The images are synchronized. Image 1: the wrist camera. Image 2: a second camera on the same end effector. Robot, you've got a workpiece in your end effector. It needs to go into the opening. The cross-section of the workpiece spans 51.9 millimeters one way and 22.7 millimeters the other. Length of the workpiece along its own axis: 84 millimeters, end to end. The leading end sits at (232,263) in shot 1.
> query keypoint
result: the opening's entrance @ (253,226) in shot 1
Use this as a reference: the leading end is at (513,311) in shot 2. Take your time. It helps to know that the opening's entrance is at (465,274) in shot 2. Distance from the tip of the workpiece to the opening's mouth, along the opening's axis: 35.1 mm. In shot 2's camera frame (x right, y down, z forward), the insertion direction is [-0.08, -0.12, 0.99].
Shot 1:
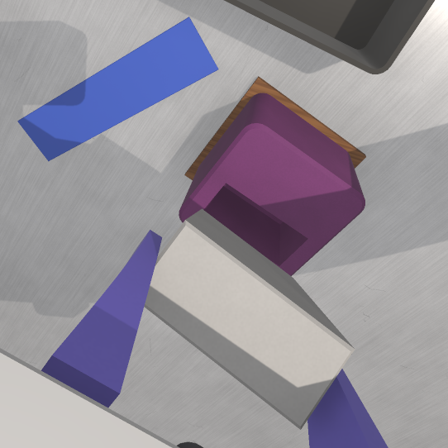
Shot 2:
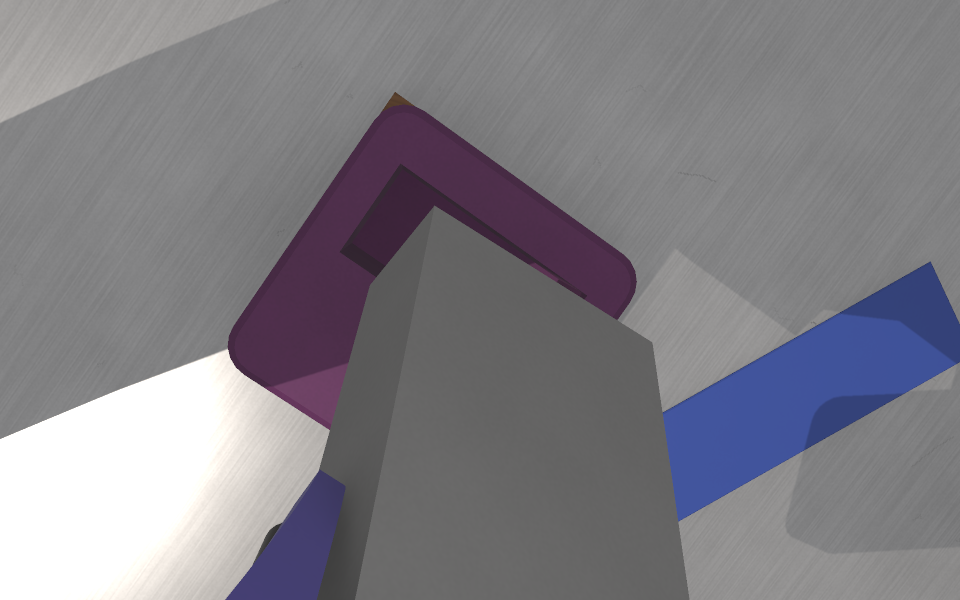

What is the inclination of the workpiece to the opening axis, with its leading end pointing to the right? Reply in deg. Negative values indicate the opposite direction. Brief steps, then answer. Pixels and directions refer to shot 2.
Leading end at (513,311)
50 mm back along its center line: (501,522)
If it were straight, that would be at (556,360)
The difference has a component of 45.9 px to the left
At about 6.93 px/mm, that's 45.9 / 6.93 = 6.6 mm
Its rear end leans asin(6.6 / 50) = 8° that way, so its leading end points to the right
Final answer: 8

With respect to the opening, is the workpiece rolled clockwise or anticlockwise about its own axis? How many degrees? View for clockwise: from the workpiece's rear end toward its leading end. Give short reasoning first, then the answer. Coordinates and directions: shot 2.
Across its leading end, its midline runs from (405,246) to (610,369)
Matched to the opening, that would run from (405,246) to (610,369)
So it's rolled about 0°
Final answer: 0°

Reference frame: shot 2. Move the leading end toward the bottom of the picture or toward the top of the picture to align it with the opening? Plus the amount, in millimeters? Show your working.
Leading end at (513,311), opening at (465,274)
Gap along the axis ≈ 35.1 mm
Pushed straight in, it lands at (495,291)
Its miss has a component of 17.4 px toward the bottom of the picture
Scale that way ≈ 4.2 px/mm
Offset = 17.4 / 4.2 = 4.1 mm
Final answer: Up, 4.1 mm

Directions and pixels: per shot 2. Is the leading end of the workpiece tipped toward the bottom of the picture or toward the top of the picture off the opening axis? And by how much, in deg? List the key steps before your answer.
Leading end at (513,311)
50 mm back along its center line: (501,522)
If it were straight, that would be at (556,360)
The difference has a component of 177.0 px toward the bottom of the picture
At about 6.78 px/mm, that's 177.0 / 6.78 = 26.1 mm
Its rear end leans asin(26.1 / 50) = 31° that way, so its leading end points toward the top of the picture
Final answer: Up, 31°
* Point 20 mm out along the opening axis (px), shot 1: (250,250)
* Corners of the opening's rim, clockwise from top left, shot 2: (400,163), (587,295), (527,380), (339,252)
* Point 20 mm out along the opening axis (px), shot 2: (471,282)
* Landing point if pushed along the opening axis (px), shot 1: (240,218)
